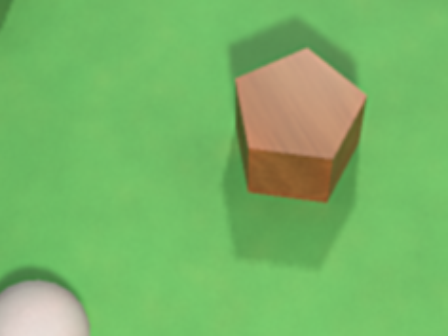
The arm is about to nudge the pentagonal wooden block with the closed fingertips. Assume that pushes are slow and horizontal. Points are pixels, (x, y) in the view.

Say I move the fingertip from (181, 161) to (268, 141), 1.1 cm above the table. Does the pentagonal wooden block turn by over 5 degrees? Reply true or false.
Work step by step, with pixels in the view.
In the view, it goes mostly right.
The center of mass is at (296, 128). Projected to the push's height, it's at (295, 136).
The push's line passes through the center of mass.
Pushing right, through the center of mass, slides it with almost no turn.
Answer: false
